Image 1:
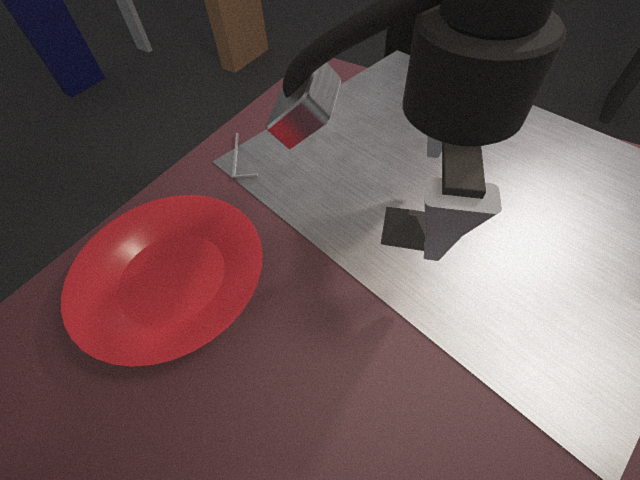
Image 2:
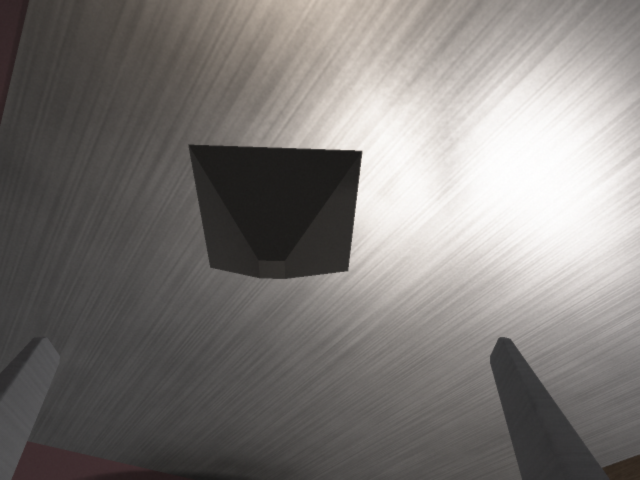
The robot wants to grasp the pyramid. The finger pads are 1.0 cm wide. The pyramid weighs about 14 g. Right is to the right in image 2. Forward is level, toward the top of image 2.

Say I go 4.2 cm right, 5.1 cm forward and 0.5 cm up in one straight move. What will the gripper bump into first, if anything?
Nothing
